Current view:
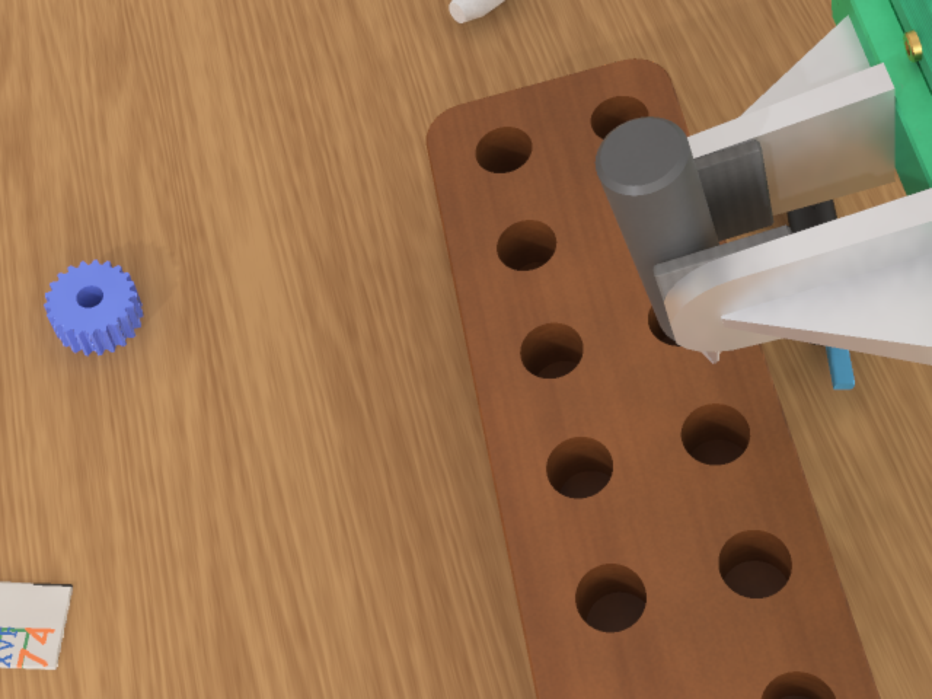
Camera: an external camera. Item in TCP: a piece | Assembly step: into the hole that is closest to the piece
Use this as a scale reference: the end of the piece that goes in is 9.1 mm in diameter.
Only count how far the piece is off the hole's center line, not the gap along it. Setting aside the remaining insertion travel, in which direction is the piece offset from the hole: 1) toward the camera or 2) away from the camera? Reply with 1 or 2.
2
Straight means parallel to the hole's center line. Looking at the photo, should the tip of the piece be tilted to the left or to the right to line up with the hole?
To the left.
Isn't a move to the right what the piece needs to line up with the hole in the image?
No
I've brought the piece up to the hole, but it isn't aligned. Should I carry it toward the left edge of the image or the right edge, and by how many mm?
The left edge, 0.9 mm
